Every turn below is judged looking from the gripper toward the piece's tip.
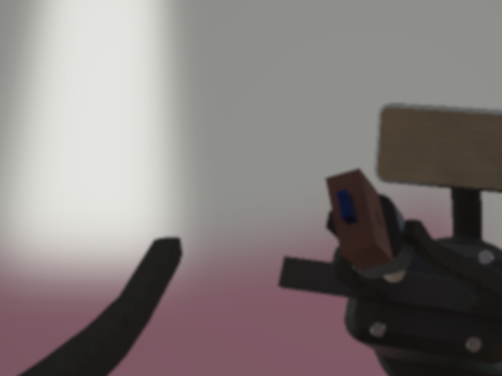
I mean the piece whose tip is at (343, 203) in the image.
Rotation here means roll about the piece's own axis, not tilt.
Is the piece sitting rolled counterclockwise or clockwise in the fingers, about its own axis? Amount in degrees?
clockwise, 22°
